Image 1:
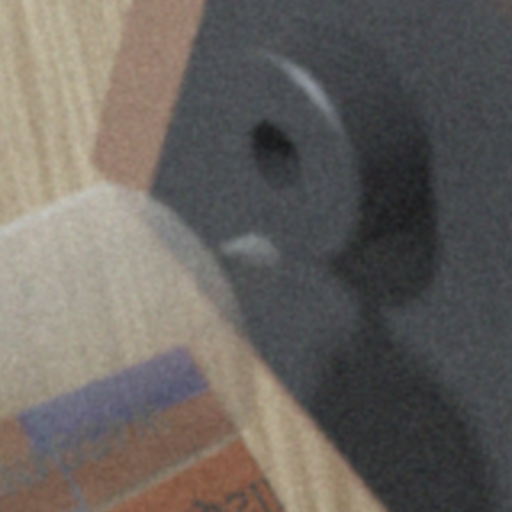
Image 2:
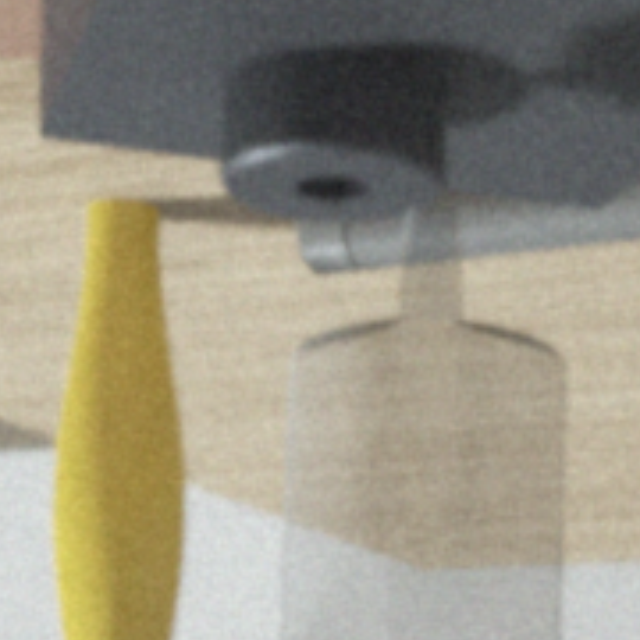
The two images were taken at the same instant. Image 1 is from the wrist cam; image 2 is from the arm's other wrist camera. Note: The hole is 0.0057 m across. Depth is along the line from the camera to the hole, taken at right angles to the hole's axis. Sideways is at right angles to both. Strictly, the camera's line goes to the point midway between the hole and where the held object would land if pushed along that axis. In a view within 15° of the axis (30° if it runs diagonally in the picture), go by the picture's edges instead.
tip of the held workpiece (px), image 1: (263, 260)
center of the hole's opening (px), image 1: (275, 156)
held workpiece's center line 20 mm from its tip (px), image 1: (62, 359)
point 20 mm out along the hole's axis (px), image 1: (56, 238)
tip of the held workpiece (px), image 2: (433, 216)
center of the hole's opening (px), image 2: (332, 188)
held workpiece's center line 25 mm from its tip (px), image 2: (422, 549)
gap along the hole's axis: 3 mm
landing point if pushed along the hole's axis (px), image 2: (433, 182)
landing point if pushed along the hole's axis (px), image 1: (289, 250)
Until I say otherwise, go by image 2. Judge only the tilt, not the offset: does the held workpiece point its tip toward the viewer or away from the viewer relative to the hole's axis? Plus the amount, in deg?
away, 6°
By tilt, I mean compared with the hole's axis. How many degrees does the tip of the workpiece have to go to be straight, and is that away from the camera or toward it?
6°, toward the camera
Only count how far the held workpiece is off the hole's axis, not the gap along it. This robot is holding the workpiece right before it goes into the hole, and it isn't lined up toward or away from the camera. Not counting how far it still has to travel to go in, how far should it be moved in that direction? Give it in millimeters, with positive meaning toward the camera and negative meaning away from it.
-2 mm
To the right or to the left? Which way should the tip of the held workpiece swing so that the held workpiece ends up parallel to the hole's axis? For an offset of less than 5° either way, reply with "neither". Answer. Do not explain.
neither
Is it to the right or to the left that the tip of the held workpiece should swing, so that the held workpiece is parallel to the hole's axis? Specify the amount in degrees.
left, 1°
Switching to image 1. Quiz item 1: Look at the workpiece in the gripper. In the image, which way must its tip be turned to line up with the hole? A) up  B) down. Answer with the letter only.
B
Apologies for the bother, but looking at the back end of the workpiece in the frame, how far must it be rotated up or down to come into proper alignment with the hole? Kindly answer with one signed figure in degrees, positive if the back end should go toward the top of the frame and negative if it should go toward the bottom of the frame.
+3°
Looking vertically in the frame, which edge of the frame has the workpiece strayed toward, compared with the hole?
The bottom edge
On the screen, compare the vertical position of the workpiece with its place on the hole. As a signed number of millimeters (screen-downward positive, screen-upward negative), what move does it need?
-7 mm
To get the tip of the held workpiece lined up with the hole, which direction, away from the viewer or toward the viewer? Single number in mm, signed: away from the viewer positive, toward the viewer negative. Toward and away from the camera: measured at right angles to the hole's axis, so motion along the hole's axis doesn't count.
-4
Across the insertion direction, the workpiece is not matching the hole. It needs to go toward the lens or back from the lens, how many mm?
Toward the lens, 4 mm.
